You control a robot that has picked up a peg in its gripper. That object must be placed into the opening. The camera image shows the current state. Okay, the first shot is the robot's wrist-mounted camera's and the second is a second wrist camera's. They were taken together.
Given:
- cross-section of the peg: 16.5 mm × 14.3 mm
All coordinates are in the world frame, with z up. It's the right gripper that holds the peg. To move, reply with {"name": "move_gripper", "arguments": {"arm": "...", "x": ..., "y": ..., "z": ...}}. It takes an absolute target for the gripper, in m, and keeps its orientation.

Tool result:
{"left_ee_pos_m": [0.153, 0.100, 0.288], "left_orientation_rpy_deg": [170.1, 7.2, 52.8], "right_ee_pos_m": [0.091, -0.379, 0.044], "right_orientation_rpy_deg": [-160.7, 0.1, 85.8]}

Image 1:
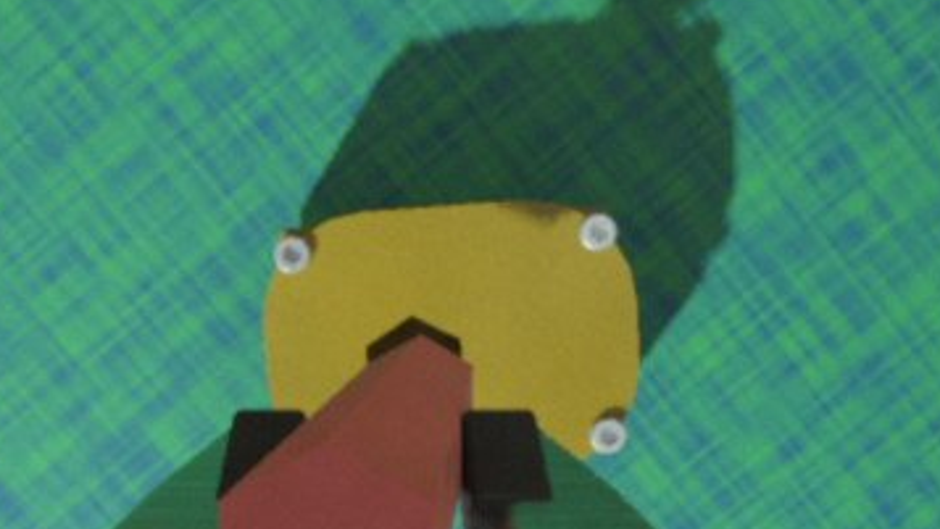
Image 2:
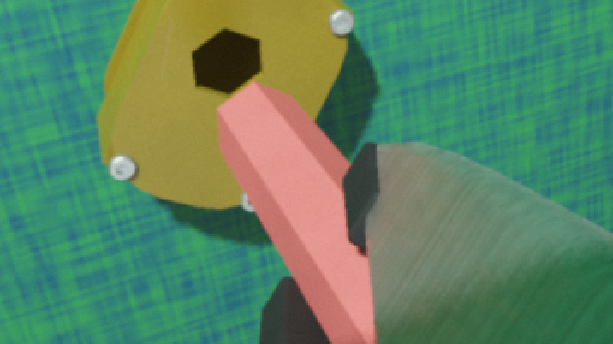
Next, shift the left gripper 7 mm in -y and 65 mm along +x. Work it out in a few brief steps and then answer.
Now at [0.153, 0.100, 0.288]
Move by [0.065, -0.007, 0.000]
x: 0.153 + 0.065 = 0.218
y: 0.100 - 0.007 = 0.093
z: 0.288 + 0.000 = 0.288
Final answer: {"name": "move_gripper", "arguments": {"arm": "left", "x": 0.218, "y": 0.093, "z": 0.288}}
